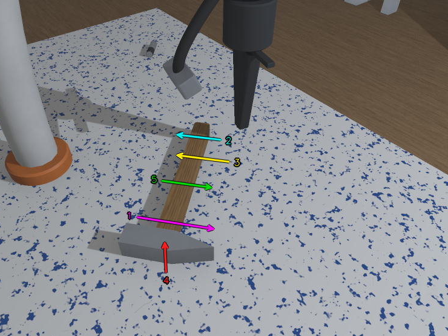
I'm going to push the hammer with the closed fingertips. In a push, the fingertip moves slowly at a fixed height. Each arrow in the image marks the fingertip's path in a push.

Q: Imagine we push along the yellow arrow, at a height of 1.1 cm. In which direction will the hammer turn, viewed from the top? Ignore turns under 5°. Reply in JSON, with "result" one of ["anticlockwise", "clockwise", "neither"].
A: {"result": "anticlockwise"}
